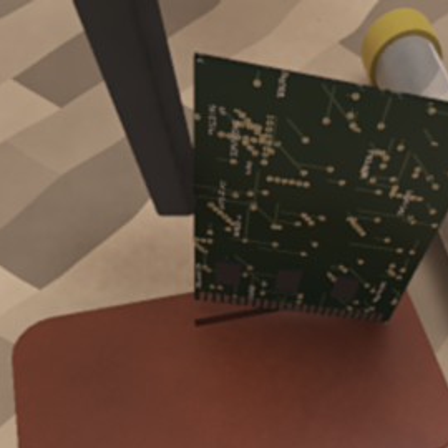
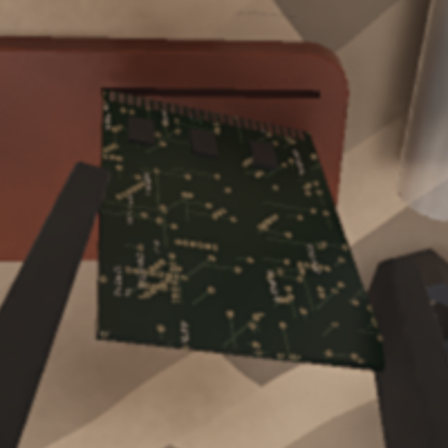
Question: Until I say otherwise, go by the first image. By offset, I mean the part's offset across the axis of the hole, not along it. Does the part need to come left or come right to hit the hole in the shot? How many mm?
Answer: Left, 0.7 mm
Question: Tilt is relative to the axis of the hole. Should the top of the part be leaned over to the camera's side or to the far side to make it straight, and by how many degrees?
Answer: To the far side, 2.4 degrees.
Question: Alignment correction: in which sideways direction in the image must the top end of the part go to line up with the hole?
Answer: Left
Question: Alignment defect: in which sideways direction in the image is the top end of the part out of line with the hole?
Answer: Right
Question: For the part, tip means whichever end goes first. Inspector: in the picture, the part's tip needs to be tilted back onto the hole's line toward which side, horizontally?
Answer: Right
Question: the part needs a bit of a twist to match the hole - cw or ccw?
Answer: ccw
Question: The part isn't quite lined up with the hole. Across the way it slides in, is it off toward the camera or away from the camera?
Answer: toward
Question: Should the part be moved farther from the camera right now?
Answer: Yes
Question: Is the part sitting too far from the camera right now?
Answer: No
